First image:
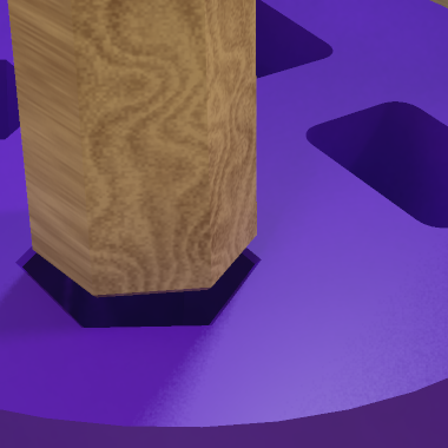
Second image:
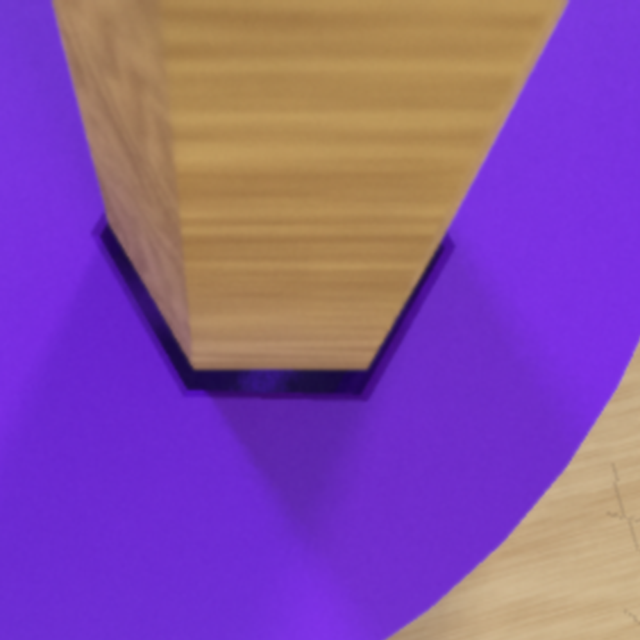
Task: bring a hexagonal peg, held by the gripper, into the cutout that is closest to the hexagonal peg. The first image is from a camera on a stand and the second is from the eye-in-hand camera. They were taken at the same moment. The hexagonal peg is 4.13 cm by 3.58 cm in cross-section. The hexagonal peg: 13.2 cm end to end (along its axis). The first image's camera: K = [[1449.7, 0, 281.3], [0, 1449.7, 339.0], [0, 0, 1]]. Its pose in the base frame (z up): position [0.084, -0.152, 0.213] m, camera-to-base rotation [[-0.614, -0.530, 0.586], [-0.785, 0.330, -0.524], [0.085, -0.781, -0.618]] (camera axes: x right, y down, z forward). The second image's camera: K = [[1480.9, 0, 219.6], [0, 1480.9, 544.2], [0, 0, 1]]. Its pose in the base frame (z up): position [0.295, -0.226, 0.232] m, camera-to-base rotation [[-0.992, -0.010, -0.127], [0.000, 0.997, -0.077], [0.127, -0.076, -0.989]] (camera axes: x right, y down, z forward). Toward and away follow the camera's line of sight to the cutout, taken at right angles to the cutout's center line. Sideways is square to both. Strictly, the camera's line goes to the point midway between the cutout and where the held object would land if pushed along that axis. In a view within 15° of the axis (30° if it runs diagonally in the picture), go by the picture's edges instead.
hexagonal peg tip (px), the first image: (146, 247)
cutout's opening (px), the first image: (140, 261)
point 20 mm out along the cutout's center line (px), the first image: (142, 169)
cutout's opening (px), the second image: (276, 240)
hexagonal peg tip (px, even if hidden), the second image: (279, 224)
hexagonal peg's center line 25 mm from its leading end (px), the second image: (289, 154)
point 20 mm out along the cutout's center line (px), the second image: (306, 189)
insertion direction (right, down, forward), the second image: [-0.13, 0.08, 0.99]
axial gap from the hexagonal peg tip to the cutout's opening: 2.6 mm
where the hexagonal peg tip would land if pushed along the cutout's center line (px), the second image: (276, 230)
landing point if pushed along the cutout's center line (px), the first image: (145, 259)
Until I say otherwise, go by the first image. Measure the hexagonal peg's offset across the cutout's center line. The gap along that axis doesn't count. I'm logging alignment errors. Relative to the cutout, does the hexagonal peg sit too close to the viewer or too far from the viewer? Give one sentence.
It sits too far from the viewer.
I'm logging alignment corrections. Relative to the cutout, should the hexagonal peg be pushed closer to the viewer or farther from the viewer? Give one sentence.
It should be pushed closer to the viewer.
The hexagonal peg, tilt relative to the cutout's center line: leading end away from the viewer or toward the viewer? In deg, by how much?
6.0° toward
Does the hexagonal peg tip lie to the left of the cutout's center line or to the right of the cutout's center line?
right
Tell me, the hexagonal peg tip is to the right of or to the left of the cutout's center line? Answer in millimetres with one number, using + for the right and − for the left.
1.0
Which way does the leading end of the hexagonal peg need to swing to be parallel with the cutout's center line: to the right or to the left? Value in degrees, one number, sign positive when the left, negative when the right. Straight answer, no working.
4.2
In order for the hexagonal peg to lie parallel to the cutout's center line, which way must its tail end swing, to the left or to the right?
right
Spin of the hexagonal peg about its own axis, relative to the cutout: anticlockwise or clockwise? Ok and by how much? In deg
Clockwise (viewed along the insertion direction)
0.0°
